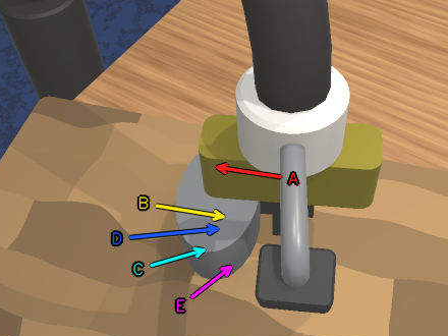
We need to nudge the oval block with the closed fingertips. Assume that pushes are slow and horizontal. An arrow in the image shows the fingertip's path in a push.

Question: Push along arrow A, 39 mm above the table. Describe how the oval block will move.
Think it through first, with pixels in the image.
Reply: The push goes from [280, 176] to [217, 167].
In the image, it goes mostly left.
The center of mass is at [220, 208]. Projected to the push's height, it's at [218, 196].
The push's line passes above the center of mass.
Pushing left, above the center of mass, turns it counterclockwise.
Answer: It slides, and turns counterclockwise by about 40° (seen from above).
